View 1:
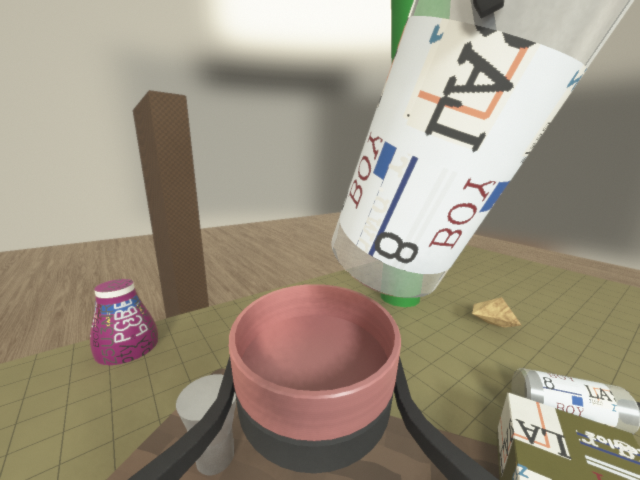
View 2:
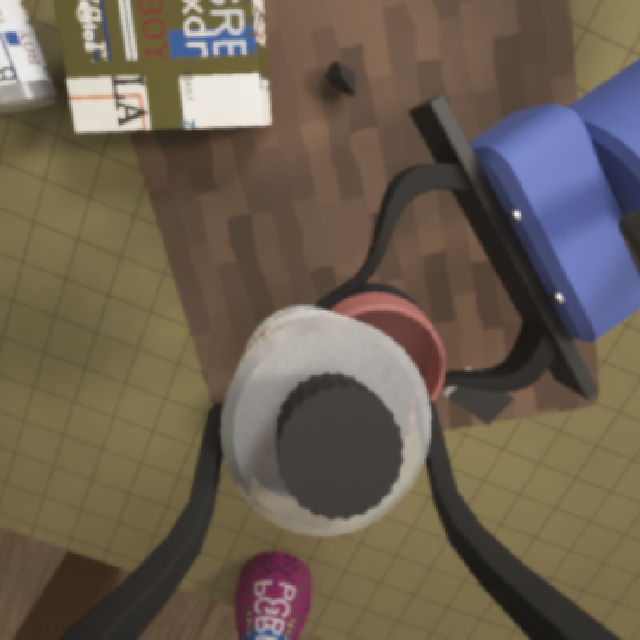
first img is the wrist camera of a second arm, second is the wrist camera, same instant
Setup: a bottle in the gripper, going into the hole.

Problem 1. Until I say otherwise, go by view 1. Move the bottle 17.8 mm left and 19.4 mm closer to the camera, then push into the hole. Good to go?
No. Swing the bottle's tail end 15° left and 11° farther from the camera, pivoting on its leading end. Then make that move, and slide it straight in.
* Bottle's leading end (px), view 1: (382, 261)
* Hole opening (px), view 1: (315, 325)
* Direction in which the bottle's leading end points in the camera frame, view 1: [-0.26, 0.78, 0.57]
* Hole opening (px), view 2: (378, 370)
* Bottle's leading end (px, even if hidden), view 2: (301, 363)
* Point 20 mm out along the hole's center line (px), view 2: (389, 403)
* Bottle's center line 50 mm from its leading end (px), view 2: (318, 400)
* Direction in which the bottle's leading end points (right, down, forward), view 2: [-0.12, 0.11, 0.99]
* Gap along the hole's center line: 11.3 mm
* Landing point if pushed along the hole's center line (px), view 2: (301, 346)
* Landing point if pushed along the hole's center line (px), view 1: (378, 292)
